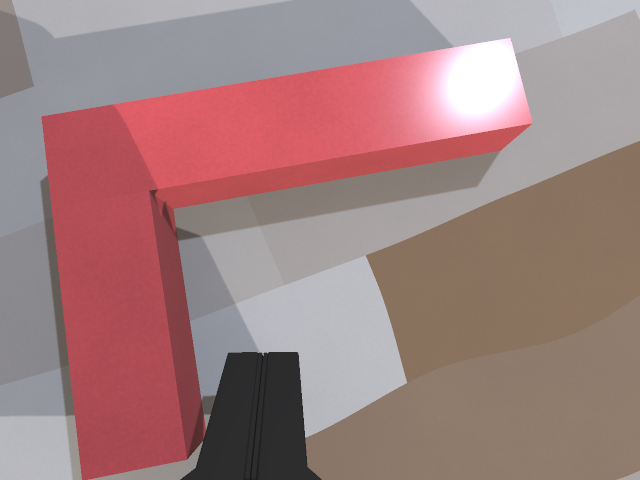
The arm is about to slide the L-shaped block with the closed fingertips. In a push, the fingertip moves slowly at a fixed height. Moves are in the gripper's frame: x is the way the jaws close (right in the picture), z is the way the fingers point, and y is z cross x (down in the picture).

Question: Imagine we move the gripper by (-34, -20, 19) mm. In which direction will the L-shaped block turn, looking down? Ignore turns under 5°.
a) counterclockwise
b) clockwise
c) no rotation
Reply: b
